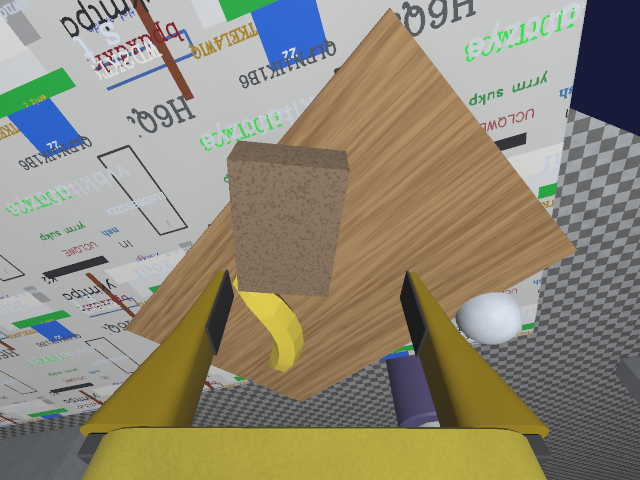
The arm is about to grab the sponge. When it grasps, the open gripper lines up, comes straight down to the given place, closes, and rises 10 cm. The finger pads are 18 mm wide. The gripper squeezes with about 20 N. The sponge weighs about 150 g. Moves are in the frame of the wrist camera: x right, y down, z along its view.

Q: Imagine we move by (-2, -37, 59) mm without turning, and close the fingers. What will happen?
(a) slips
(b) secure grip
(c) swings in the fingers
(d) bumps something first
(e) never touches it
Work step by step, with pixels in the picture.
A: Open fingertips: (254, 214) and (375, 215)
Their height above the table: 13 mm
Way in: a finger hits the sponge at (250, 238).
Answer: d

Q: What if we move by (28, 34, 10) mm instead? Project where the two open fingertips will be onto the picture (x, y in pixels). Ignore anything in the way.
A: (292, 348) and (452, 349)

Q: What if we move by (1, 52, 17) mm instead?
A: (243, 377) and (396, 378)
